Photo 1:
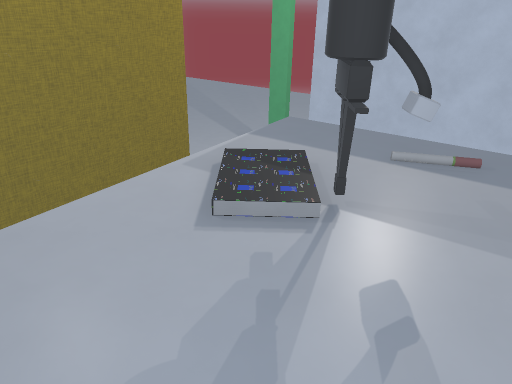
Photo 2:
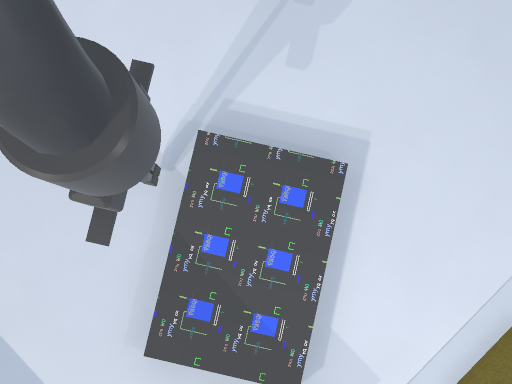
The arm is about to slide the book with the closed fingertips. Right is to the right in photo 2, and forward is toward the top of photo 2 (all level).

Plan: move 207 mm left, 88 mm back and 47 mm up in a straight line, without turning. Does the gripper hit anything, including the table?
No
